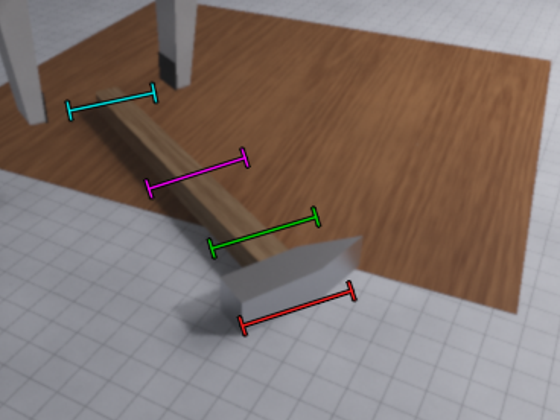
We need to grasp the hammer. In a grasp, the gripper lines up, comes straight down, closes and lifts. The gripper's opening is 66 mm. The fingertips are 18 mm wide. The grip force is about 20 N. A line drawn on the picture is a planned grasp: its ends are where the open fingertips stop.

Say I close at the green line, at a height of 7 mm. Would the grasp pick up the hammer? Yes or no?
Yes
